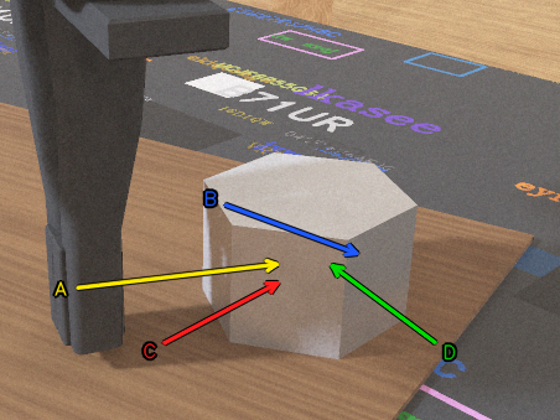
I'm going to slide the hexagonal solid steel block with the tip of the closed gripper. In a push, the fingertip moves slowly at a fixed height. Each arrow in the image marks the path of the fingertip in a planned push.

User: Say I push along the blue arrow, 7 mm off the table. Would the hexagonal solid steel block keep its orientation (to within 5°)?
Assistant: No
